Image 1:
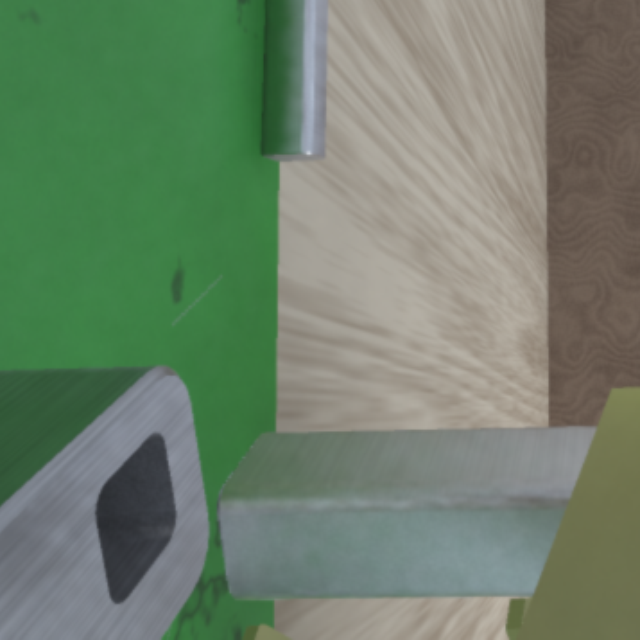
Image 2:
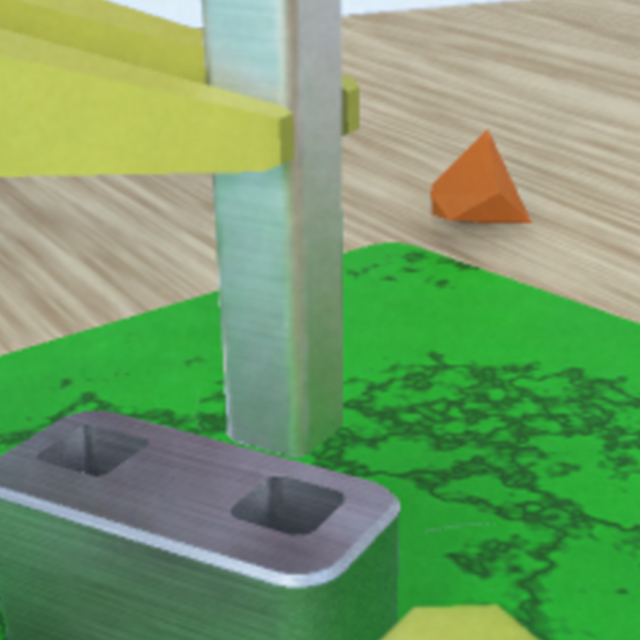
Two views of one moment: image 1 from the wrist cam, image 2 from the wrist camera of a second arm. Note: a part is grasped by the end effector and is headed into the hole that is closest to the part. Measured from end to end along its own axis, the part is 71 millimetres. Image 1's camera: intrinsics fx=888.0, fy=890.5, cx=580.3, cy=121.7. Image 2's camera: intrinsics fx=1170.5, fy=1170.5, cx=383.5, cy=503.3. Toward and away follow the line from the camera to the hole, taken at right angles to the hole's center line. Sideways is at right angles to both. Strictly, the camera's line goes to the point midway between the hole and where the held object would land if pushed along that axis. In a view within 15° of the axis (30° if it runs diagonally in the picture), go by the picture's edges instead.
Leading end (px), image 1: [247, 512]
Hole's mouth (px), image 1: [139, 514]
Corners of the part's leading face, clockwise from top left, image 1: [263, 430], [276, 526], [230, 603], [214, 496]
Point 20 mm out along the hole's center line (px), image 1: [333, 511]
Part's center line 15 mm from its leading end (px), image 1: [395, 510]
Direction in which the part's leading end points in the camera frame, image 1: [-1.00, 0.04, 0.06]
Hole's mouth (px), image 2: [288, 504]
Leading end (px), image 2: [286, 431]
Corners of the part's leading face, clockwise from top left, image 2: [225, 439], [271, 404], [345, 422], [302, 459]
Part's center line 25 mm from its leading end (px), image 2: [280, 245]
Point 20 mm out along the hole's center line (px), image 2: [284, 369]
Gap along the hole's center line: 11.2 mm
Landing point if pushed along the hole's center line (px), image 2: [288, 504]
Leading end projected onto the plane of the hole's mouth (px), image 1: [139, 514]
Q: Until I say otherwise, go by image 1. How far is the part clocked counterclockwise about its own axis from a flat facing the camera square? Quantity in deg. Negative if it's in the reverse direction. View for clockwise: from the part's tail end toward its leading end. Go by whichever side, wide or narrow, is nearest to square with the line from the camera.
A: 35
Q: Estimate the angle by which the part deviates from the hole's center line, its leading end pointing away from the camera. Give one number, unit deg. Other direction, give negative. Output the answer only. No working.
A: 0
